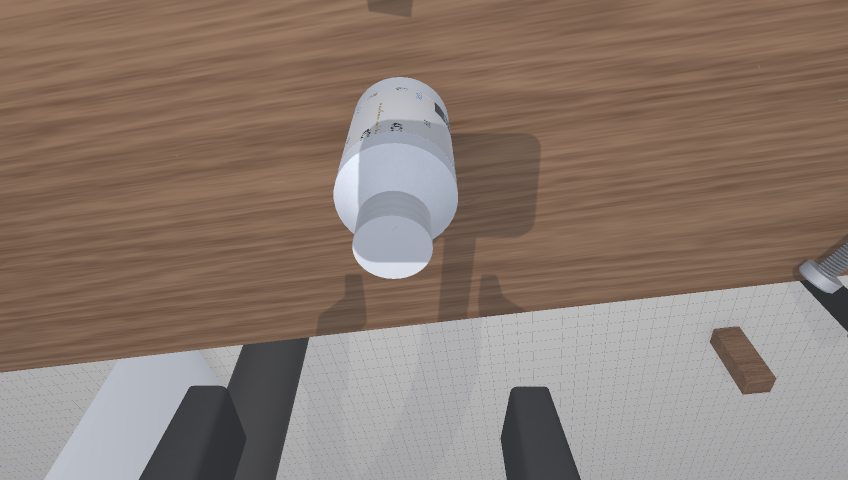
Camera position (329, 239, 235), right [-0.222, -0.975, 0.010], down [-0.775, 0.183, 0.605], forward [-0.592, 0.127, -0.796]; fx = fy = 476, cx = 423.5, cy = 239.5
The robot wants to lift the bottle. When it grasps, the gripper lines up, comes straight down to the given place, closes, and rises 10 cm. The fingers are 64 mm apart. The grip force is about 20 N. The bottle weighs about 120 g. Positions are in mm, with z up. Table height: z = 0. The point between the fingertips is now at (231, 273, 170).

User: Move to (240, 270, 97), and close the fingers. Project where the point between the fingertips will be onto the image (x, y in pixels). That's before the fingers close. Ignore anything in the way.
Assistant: (387, 213)

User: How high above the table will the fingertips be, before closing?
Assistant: 97 mm

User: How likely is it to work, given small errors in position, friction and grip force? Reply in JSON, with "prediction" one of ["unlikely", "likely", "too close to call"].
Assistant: {"prediction": "likely"}

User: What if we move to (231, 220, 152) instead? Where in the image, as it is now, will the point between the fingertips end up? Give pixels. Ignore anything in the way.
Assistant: (576, 324)

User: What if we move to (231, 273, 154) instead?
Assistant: (376, 363)
